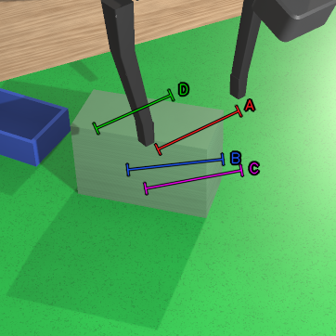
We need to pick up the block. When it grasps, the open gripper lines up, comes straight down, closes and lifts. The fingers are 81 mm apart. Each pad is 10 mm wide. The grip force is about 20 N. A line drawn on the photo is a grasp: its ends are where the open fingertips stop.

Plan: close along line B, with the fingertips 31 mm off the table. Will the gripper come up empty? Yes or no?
Yes
